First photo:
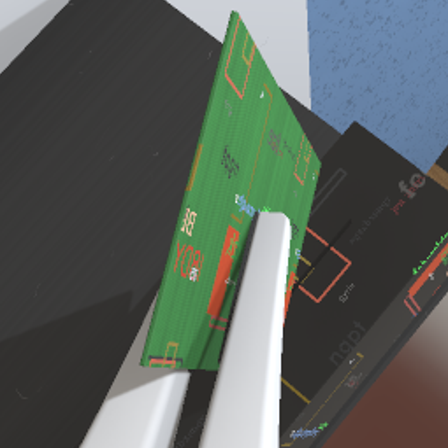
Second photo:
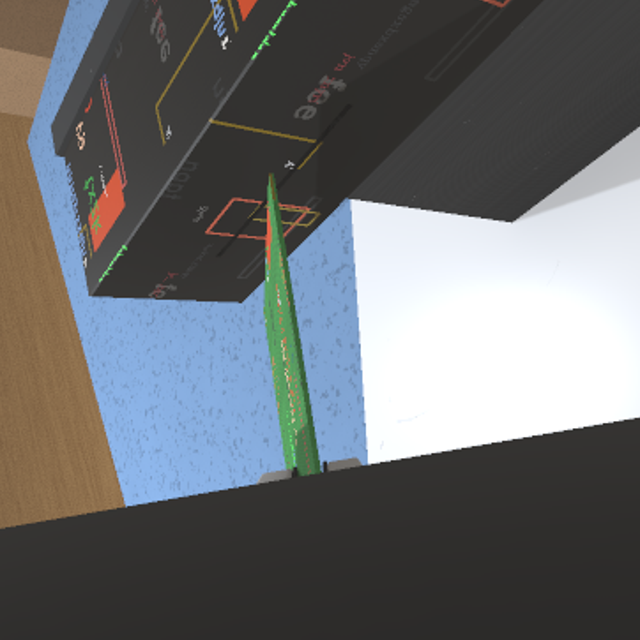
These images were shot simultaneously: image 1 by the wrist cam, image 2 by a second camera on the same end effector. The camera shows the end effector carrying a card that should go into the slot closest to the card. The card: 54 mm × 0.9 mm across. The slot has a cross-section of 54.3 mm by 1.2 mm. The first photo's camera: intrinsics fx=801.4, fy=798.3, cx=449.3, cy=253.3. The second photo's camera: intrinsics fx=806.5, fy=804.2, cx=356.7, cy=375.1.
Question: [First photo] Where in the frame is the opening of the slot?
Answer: (284, 299)

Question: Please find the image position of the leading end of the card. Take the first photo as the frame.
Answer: (295, 265)

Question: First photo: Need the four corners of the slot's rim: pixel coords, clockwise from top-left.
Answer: (347, 221), (350, 224), (220, 379), (216, 376)

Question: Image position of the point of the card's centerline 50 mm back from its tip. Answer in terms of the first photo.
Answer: (248, 228)

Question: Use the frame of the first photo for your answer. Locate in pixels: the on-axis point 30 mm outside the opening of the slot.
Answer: (248, 277)

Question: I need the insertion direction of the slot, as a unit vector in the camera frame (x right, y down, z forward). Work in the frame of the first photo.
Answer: [0.07, 0.22, 0.97]

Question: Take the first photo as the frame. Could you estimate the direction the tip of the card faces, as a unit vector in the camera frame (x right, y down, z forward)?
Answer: [-0.01, 0.16, 0.99]

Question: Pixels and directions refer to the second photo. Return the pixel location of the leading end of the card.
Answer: (267, 252)

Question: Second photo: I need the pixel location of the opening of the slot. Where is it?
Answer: (276, 189)

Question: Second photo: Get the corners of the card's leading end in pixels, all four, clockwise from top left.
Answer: (268, 177), (273, 177), (267, 308), (263, 309)

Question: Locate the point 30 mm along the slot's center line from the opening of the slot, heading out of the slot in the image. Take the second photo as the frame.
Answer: (311, 322)

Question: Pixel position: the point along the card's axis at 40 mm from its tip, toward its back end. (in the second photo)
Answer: (295, 433)

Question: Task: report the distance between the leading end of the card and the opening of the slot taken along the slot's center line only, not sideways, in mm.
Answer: 9.7 mm

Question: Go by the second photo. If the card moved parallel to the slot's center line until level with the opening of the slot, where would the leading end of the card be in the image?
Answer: (257, 212)

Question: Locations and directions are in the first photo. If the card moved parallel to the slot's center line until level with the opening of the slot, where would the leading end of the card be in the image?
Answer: (305, 273)

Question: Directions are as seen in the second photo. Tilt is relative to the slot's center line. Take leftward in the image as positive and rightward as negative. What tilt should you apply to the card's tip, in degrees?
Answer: 5°

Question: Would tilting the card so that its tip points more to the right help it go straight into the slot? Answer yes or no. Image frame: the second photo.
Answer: no

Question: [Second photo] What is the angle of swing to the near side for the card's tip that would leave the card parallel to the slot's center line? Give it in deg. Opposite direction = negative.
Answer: 4

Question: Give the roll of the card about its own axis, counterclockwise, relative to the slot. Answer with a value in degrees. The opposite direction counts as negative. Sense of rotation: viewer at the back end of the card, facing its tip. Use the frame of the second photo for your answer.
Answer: 28

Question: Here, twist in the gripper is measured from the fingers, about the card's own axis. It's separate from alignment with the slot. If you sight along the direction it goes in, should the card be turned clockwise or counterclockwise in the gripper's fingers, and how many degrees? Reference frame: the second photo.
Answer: Counterclockwise, 9 degrees

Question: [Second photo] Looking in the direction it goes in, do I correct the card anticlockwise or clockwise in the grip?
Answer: anticlockwise

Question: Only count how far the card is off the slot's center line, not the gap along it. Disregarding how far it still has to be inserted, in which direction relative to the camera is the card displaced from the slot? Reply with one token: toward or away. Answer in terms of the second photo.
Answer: away

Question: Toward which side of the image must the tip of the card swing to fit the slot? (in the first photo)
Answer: Right

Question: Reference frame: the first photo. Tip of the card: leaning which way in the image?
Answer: Left

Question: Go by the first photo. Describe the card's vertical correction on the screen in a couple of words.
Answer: Move it down

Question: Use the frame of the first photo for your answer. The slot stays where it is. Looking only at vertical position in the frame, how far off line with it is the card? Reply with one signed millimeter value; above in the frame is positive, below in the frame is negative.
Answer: +6.8 mm
